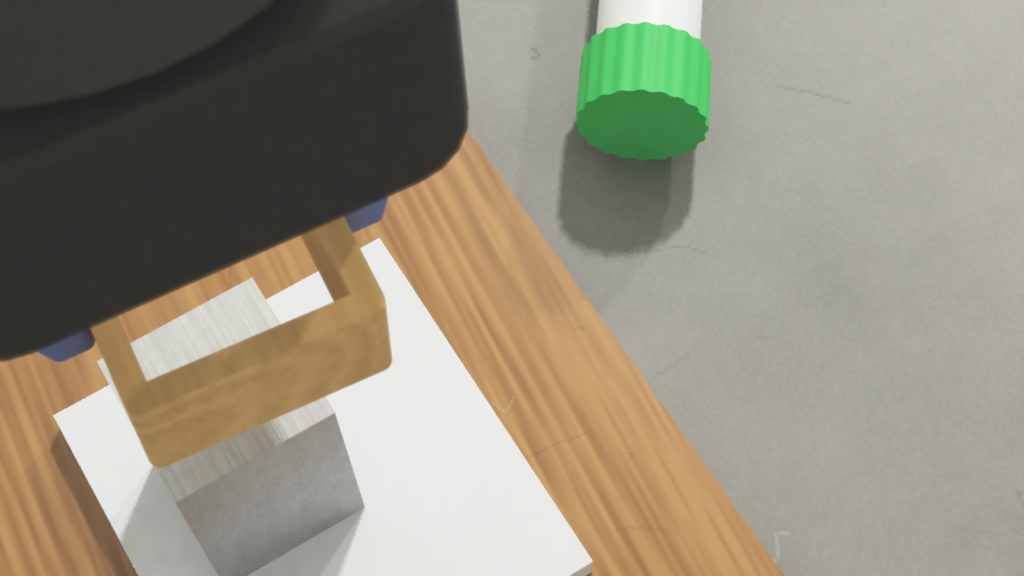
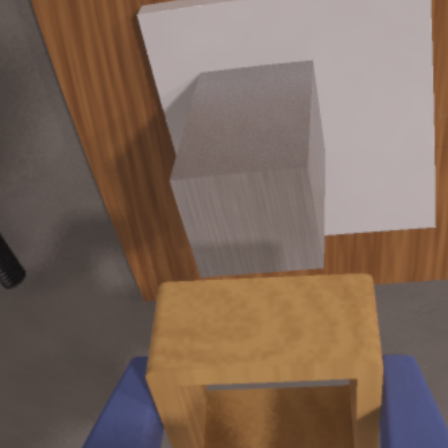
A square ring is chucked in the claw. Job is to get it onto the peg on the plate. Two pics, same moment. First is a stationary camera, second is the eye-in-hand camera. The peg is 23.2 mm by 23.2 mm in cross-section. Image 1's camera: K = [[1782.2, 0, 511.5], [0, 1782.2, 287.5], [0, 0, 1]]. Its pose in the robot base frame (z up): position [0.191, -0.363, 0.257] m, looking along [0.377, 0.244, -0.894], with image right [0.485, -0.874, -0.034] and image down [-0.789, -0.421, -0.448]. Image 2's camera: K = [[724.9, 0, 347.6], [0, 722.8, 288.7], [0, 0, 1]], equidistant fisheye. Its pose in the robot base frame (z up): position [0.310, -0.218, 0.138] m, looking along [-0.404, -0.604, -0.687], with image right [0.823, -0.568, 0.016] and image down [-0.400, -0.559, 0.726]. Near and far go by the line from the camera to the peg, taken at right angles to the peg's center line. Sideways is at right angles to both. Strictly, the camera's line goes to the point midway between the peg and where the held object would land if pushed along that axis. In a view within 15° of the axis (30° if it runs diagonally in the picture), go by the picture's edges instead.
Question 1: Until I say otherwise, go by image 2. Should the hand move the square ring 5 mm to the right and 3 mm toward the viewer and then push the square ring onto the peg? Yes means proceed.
No. That move goes the wrong way. Swing the square ring's tail end 3 degrees to the left, pivoting on its leading end. Roll it 5 degrees anticlockwise, as seen from its tail end. Move the square ring 5 mm to the left and 3 mm toward the viewer. Then guide it straight on.
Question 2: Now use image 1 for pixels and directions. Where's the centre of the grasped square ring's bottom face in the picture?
(227, 312)
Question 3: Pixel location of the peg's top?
(214, 386)
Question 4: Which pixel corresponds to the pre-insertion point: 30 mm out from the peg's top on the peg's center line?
(167, 283)
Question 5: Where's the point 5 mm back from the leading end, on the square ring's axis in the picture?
(221, 293)
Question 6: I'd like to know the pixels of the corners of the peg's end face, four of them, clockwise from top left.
(96, 361), (252, 277), (335, 412), (174, 502)
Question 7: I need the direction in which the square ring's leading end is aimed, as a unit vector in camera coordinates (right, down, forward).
[-0.01, 0.46, 0.89]
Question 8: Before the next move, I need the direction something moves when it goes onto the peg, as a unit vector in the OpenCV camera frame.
[0.03, 0.45, 0.89]
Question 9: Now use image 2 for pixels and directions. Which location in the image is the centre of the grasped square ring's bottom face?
(272, 343)
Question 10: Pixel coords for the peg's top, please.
(250, 226)
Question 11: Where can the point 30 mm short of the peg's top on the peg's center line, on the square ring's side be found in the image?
(234, 363)
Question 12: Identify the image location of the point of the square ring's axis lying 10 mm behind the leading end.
(272, 397)
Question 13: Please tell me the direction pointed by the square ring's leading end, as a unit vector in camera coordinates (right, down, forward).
[-0.06, -0.73, 0.68]
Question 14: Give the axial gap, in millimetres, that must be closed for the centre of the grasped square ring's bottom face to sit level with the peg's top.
24 mm
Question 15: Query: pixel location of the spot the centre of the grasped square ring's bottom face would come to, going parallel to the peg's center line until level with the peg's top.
(279, 239)
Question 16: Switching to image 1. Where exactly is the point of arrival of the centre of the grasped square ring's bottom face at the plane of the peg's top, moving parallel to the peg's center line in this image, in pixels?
(259, 391)
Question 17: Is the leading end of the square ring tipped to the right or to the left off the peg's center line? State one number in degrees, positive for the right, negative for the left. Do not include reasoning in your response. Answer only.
-3
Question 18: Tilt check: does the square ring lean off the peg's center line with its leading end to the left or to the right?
Left
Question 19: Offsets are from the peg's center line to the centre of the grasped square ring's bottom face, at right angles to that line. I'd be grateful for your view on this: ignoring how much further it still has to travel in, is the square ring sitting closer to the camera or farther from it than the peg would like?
closer
